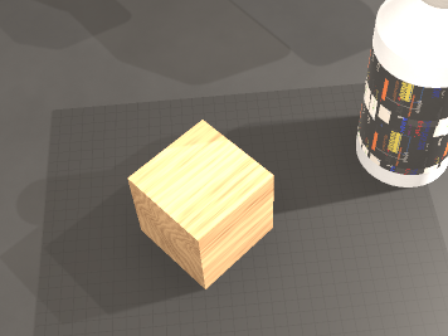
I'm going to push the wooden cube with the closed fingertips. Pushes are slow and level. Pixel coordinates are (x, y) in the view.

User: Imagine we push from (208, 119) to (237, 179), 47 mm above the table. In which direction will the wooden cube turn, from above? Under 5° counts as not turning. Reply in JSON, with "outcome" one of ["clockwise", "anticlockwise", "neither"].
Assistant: {"outcome": "clockwise"}
